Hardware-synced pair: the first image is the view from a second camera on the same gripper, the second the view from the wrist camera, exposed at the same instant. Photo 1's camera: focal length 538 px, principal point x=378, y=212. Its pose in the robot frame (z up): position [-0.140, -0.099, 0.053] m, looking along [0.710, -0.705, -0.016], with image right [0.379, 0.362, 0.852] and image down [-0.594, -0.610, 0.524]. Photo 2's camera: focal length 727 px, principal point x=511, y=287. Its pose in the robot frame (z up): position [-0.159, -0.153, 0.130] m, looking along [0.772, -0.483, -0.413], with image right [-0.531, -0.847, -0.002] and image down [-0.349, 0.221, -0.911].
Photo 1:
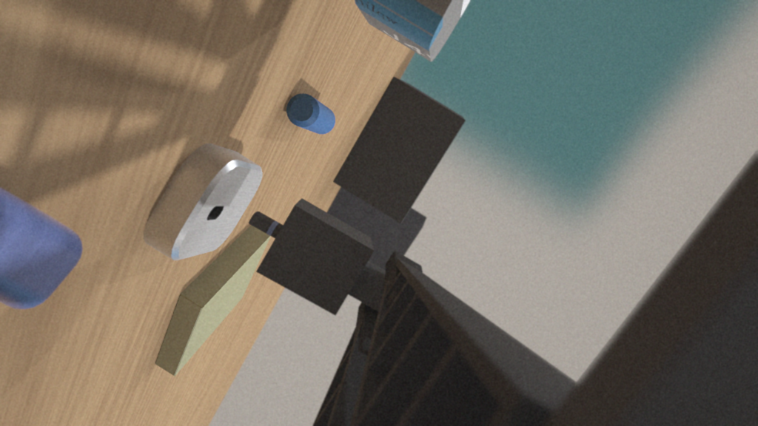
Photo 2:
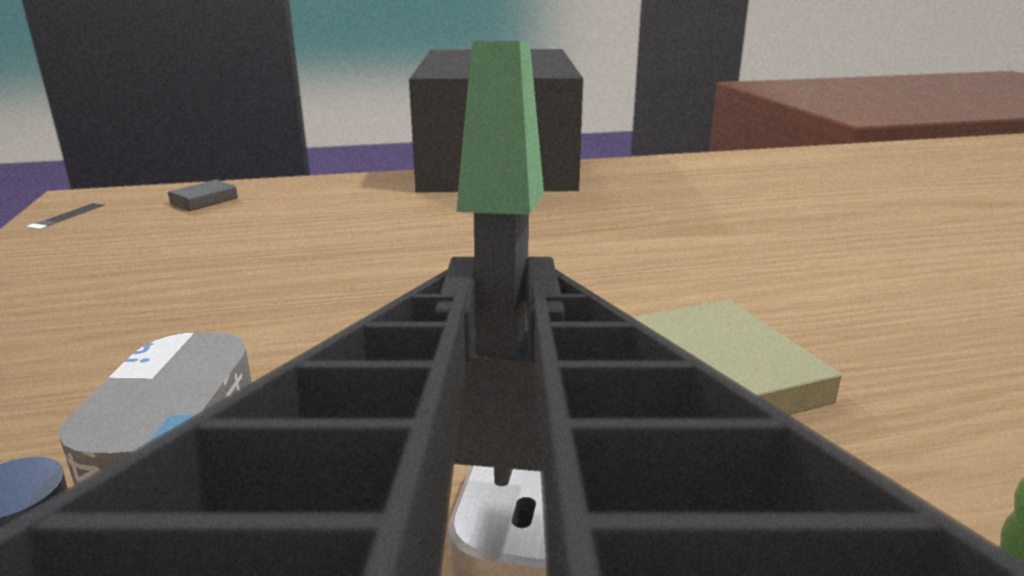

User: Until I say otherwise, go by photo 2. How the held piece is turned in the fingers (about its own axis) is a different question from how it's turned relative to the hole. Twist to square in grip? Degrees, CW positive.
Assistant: -9.1°
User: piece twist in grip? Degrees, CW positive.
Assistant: +9.1°
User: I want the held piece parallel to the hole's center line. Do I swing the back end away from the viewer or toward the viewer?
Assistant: toward
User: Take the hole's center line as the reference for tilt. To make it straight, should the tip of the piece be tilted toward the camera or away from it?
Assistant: The tip should be tilted 6.9° away from the camera.
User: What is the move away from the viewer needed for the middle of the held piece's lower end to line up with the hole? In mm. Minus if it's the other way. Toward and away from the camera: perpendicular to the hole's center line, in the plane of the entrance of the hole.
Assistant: -0.9
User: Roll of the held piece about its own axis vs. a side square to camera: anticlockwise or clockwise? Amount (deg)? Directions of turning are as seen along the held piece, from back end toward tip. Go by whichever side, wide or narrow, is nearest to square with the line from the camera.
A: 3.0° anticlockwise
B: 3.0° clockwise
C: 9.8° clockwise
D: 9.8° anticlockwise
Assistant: C
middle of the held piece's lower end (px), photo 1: x=253, y=216
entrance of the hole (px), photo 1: x=215, y=212
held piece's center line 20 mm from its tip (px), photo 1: x=312, y=250
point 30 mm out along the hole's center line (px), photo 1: x=302, y=266
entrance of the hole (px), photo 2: x=524, y=512
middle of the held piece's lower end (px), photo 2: x=503, y=475
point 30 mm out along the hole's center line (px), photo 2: x=524, y=405
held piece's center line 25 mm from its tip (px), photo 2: x=503, y=376
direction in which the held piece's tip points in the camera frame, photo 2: [0.00, 0.95, 0.30]
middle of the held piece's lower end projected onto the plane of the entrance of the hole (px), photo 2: x=504, y=509
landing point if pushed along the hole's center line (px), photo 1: x=224, y=198
